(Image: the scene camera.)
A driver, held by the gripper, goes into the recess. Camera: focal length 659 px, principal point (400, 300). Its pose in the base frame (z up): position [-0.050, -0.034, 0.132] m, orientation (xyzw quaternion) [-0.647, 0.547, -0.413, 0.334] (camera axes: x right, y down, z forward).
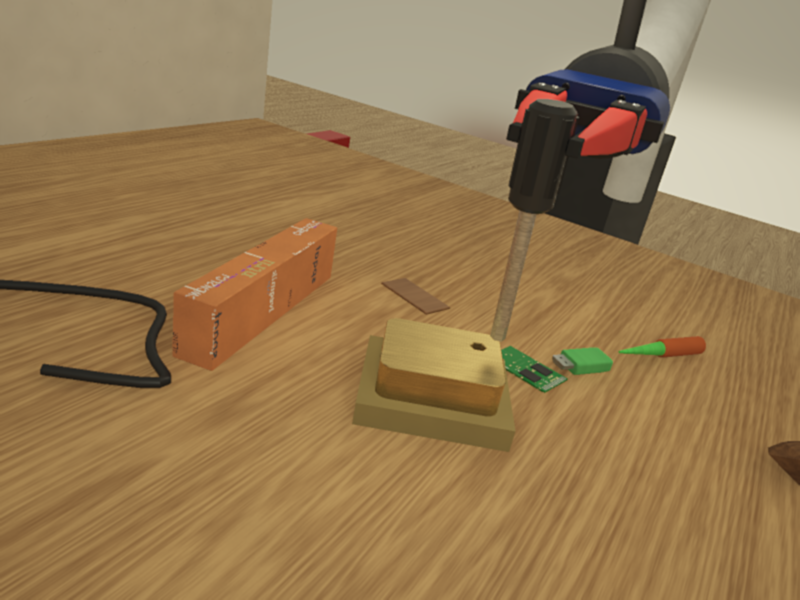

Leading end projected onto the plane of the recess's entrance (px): (493, 353)

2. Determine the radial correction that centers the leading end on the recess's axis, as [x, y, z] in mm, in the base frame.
[5.3, 8.8, 0.0]

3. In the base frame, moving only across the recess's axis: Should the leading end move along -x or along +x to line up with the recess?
+x

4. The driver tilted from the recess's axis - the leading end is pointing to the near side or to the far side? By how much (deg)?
Far side, 3°

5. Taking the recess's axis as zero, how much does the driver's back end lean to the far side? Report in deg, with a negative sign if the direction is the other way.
-3
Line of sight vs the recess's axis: 62°
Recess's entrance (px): (478, 346)

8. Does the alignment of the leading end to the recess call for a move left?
Yes

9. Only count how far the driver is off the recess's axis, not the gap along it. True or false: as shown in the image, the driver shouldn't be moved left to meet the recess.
False
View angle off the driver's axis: 60°

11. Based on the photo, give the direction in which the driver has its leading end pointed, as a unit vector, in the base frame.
[0.04, -0.03, -1.00]

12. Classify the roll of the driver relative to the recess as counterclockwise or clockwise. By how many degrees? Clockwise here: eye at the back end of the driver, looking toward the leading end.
Unclear from this view: somewhere between 20° clockwise and 10° counterclockwise. I'd look again from closer, or from another side.
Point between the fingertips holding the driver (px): (542, 141)

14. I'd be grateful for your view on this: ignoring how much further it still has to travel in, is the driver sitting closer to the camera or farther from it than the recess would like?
closer

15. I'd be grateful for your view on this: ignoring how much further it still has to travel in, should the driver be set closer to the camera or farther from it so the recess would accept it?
farther

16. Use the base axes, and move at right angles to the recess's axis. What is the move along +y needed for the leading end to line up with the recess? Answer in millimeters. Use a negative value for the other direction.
9
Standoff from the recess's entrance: 11 mm
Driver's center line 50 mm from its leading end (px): (516, 261)

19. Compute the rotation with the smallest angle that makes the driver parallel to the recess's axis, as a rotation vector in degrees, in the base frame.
[2, 3, 0]
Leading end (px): (497, 338)

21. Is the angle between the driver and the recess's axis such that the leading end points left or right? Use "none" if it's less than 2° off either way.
none

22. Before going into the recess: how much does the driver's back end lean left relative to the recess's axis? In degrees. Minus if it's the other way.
1
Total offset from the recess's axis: 10 mm
